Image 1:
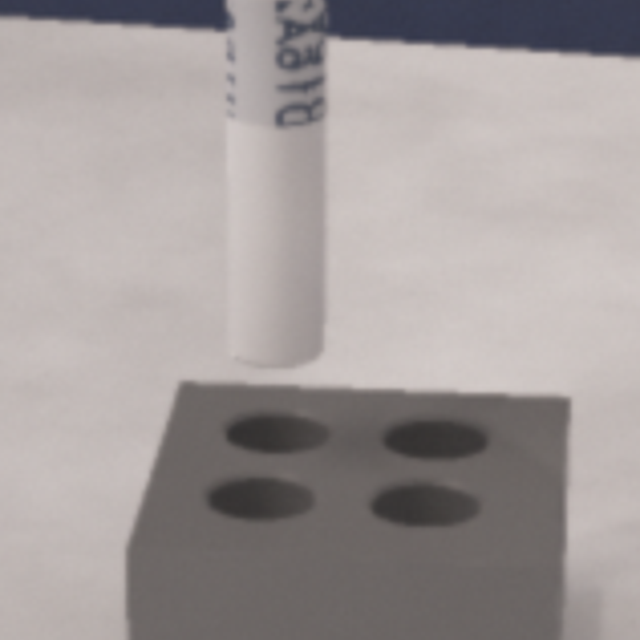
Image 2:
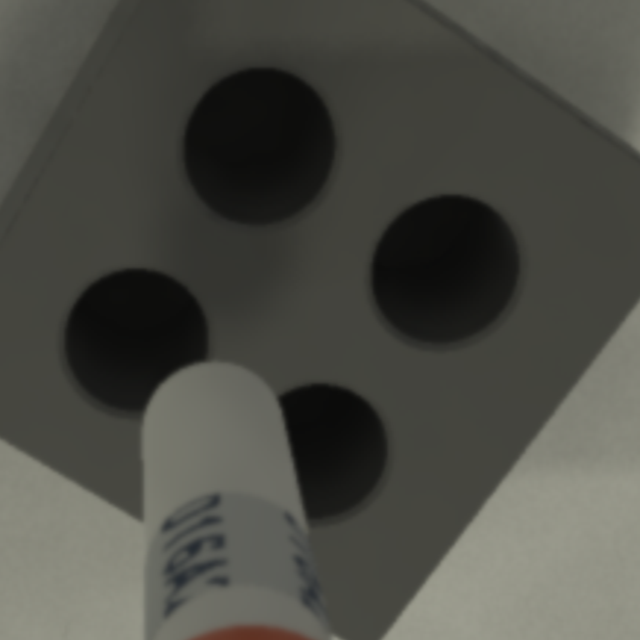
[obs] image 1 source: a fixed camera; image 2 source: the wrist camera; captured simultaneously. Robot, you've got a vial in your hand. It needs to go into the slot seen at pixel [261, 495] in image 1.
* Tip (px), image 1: (276, 352)
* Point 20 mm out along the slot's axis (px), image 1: (261, 369)
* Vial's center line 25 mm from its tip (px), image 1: (276, 194)
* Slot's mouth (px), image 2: (317, 454)
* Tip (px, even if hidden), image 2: (212, 427)
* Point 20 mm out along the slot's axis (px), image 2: (334, 520)
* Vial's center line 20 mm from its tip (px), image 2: (220, 497)
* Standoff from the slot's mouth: 16.4 mm
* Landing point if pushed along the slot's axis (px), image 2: (207, 379)
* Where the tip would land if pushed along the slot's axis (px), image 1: (276, 453)

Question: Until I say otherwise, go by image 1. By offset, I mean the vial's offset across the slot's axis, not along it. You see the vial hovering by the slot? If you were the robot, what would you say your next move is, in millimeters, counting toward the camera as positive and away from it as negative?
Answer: +15.1 mm

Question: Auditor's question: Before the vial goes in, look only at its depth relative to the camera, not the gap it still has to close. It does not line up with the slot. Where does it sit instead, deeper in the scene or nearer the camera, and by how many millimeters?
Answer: Deeper in the scene, 15.1 mm

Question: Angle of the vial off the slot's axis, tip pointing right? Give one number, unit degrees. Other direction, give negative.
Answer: 0
